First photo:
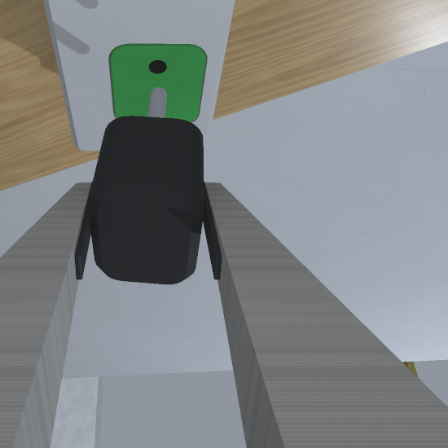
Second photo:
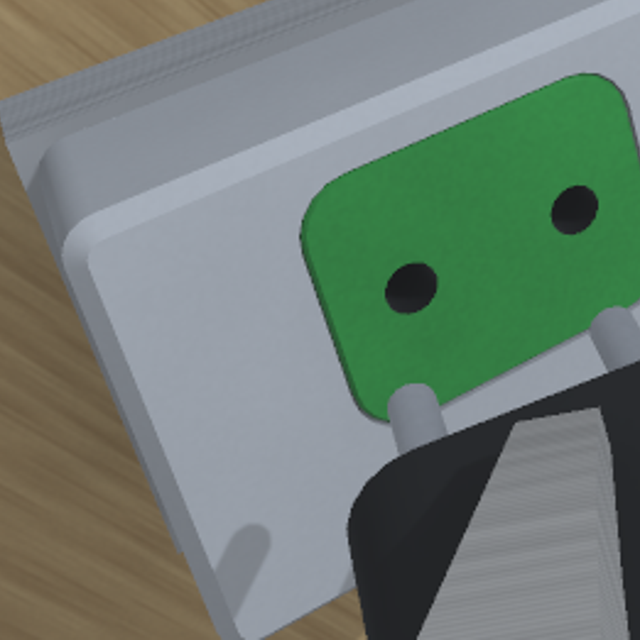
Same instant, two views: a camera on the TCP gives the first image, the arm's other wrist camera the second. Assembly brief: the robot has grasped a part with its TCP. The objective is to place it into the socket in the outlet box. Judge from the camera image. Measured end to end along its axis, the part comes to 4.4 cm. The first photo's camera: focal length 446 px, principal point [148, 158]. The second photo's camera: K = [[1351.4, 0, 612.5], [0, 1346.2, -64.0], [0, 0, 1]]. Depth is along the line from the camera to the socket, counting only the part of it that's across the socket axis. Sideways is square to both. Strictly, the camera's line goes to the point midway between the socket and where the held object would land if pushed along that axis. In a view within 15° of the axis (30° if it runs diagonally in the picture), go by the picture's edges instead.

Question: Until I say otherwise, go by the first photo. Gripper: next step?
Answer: Swing the part's tail end 5° right and 11° away from the camera, pivoting on its leading end. Shift the part 6.5 mm away from the camera. Then push it straight in.

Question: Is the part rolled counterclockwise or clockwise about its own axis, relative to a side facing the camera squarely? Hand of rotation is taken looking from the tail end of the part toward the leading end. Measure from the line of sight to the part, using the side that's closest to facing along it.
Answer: Counterclockwise
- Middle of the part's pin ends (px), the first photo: [158, 120]
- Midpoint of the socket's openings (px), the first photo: [157, 89]
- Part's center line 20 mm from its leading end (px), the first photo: [152, 169]
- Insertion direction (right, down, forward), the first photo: [0.00, -0.81, 0.58]
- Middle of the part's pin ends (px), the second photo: [512, 361]
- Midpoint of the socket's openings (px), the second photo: [495, 248]
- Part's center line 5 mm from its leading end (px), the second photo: [526, 396]
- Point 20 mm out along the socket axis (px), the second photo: [581, 334]
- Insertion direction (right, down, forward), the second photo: [-0.47, -0.20, 0.86]
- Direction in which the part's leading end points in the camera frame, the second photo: [-0.32, -0.33, 0.89]
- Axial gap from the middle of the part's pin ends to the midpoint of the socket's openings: 18.7 mm
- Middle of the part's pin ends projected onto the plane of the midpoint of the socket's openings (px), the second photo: [438, 275]
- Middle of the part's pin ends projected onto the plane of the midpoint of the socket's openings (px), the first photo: [157, 74]

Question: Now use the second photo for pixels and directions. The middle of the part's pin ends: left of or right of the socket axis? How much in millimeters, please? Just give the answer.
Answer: 6.1 mm left

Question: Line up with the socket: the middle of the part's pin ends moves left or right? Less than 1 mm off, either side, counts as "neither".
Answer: Right
